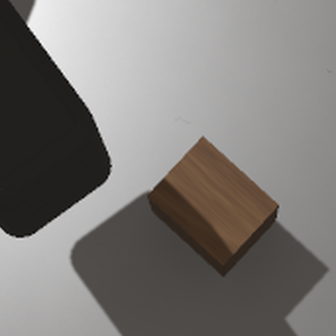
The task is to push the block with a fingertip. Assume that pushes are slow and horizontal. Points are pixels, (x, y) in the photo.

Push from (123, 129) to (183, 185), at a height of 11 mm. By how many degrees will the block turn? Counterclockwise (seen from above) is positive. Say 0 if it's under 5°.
0
